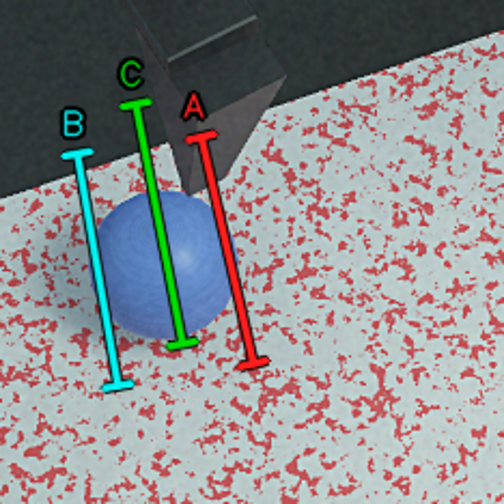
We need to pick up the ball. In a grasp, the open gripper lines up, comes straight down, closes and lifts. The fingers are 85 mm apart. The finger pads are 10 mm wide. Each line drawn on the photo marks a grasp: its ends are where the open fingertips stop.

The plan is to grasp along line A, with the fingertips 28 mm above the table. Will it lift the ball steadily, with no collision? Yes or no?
No
